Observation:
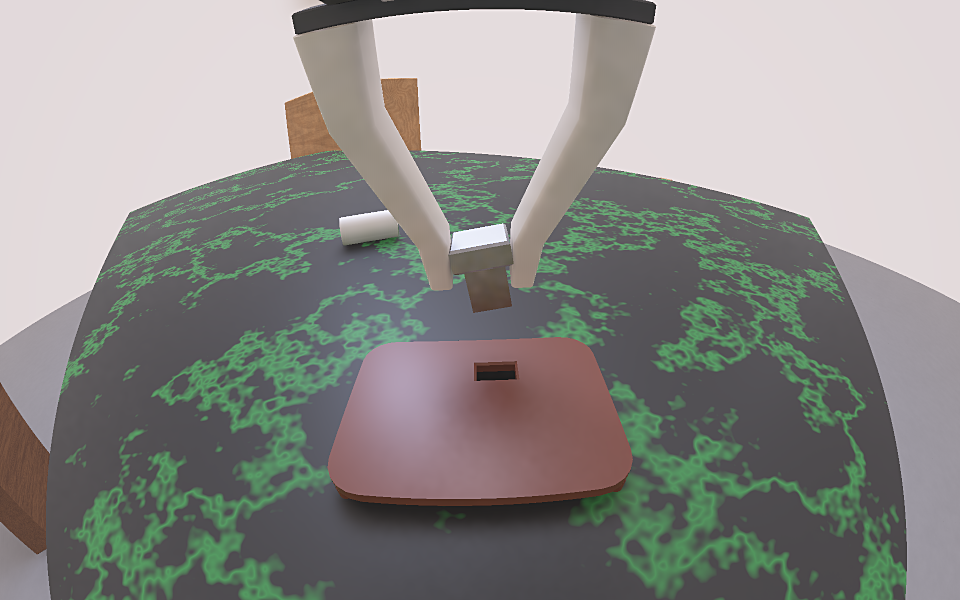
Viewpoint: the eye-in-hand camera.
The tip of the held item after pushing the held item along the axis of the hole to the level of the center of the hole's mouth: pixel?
(492, 346)

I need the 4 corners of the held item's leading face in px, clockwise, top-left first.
(473, 301), (510, 295), (512, 306), (473, 313)

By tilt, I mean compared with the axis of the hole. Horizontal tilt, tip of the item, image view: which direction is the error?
Right

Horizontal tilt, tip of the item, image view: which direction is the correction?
Left

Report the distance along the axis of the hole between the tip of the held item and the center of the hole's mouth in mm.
21.6 mm

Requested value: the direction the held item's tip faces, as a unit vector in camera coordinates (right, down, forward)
[0.18, 0.86, 0.48]

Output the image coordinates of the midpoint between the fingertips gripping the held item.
(481, 274)

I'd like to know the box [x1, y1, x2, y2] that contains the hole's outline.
[476, 362, 516, 379]

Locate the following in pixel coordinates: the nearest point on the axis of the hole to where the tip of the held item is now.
(495, 326)

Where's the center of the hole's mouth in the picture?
(496, 370)

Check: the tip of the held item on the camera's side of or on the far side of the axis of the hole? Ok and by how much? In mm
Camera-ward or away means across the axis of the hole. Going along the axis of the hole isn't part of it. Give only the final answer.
16.2 mm to the far side

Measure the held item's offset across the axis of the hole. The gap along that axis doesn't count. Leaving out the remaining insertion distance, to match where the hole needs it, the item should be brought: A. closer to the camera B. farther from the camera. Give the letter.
A

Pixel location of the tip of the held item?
(492, 303)
